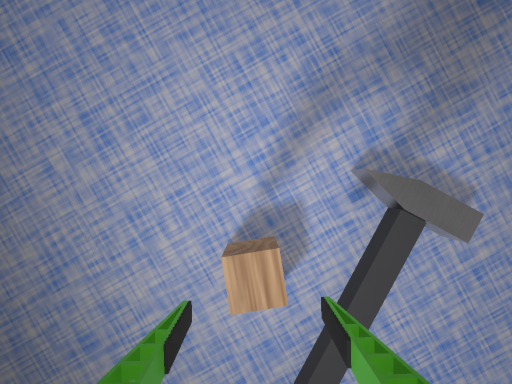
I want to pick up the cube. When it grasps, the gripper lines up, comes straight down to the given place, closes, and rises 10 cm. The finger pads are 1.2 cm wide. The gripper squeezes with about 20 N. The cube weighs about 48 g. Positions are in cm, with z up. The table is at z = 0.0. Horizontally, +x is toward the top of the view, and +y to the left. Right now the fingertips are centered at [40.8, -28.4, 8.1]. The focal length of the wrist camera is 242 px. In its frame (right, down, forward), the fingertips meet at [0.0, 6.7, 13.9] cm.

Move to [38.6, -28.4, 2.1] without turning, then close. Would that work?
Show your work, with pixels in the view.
Open fingertips: [210, 299] and [300, 296]
Their height above the table: 2.1 cm
Way in: clear.
The fingers overlap it by 2.2 cm from their tips.
Width at the pads: 4.2 cm
Once gripped, the pads press on it head-on.
Weight: about 48 g
Center of mass: [254, 271], 2.1 cm horizontally from the middle of where it's gripped
The pads can hold that.
Answer: Yes.

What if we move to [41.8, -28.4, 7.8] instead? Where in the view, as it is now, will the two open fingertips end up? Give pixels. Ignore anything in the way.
[193, 290] and [319, 286]

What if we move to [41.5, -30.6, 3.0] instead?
[236, 268] and [330, 265]
